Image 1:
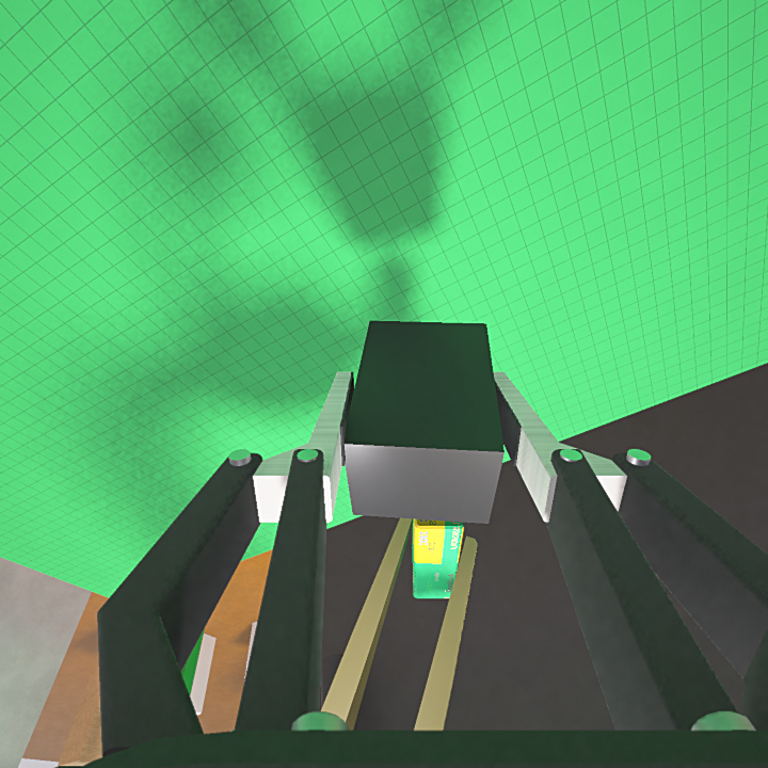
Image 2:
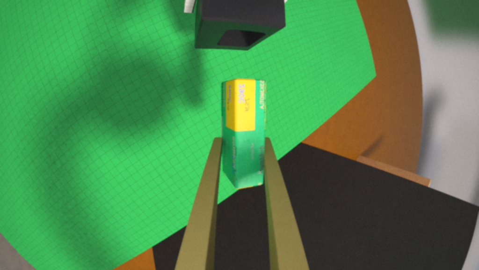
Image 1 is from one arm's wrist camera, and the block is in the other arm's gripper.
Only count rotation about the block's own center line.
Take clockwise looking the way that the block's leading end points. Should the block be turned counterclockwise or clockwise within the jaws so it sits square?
Counterclockwise
